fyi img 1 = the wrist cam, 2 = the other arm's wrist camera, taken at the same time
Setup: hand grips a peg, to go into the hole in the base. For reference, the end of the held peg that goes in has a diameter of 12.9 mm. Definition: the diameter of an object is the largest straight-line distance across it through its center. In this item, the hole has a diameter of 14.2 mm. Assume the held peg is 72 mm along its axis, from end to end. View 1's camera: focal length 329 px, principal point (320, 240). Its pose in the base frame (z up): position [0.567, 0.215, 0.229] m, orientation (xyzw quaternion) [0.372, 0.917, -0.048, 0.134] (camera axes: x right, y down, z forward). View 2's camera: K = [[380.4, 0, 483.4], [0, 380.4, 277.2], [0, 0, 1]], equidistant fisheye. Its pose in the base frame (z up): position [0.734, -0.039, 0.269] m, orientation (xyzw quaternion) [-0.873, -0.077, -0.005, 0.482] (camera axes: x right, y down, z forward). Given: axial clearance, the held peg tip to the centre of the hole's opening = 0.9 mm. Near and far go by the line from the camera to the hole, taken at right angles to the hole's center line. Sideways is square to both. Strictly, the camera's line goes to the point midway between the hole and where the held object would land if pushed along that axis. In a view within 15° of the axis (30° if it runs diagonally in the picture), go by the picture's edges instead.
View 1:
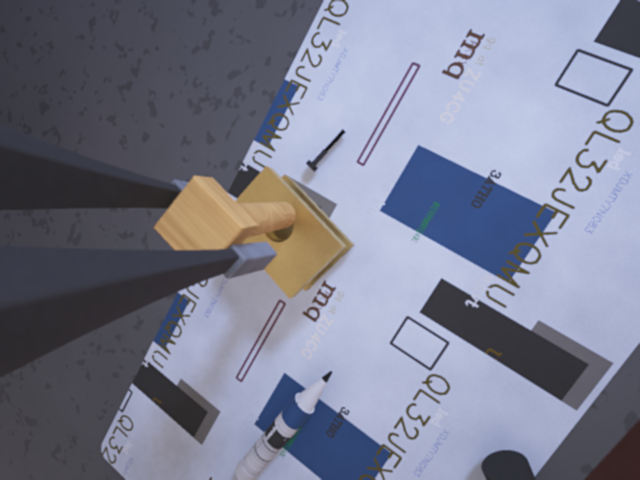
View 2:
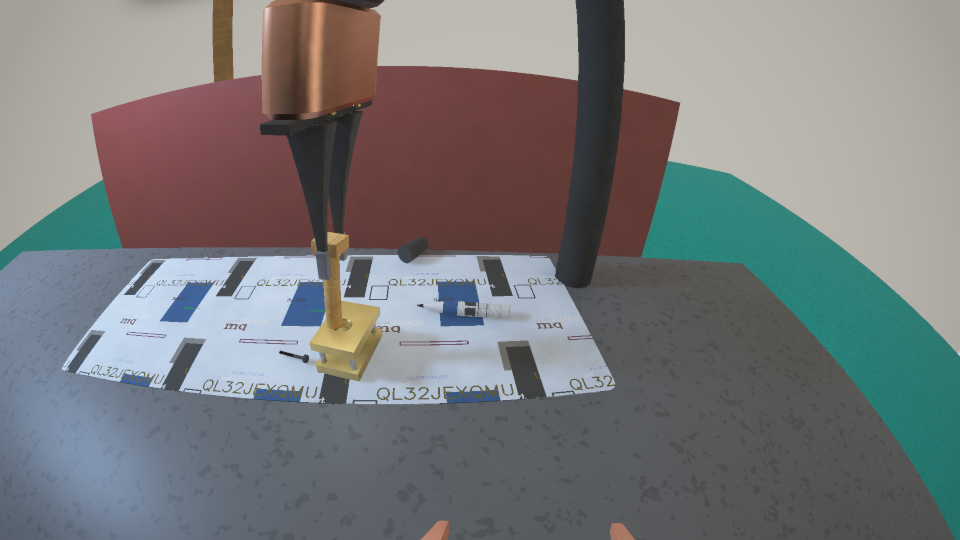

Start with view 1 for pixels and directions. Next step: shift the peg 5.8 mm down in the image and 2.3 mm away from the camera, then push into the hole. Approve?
No. Swing the peg's back end 6 degrees up in the image and 4 degrees away from the camera, pivoting on its leading end. Then make that move, and slide it straight in.
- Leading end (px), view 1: (283, 214)
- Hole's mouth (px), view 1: (278, 226)
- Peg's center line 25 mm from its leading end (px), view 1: (263, 217)
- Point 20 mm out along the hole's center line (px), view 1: (260, 224)
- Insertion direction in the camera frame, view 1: [0.28, -0.01, 0.96]
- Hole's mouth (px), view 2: (342, 325)
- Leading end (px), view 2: (334, 324)
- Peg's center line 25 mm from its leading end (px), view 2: (332, 296)
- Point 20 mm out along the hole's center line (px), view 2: (338, 304)
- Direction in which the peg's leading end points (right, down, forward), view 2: [-0.14, 0.89, 0.43]
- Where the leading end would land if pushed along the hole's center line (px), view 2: (334, 325)
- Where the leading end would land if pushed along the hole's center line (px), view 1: (283, 215)
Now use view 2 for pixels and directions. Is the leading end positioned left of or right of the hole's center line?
Left
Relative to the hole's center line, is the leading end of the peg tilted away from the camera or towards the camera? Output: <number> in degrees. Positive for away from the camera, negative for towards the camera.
-5
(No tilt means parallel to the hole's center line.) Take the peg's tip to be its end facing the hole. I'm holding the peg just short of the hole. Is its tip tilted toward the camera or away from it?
Toward the camera.
